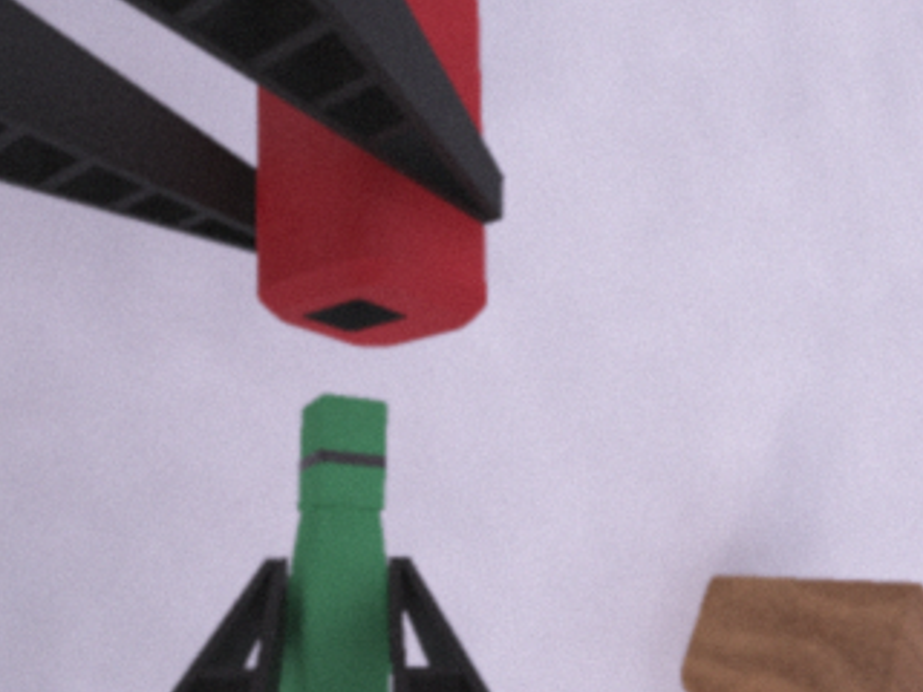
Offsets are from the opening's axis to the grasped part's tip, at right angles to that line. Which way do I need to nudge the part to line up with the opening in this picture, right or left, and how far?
Right, 1.6 mm

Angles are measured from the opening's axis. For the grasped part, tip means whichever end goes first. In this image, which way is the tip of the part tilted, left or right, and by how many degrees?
Right, 2.4 degrees

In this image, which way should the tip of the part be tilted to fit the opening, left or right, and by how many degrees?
Left, 2.4 degrees

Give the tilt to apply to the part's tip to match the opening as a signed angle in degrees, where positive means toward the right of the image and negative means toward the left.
-2.4°

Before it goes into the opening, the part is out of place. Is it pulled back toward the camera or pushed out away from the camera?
Pushed out

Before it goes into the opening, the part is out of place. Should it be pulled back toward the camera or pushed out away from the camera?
Pulled back

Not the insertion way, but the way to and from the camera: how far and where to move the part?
2.0 mm closer to the camera
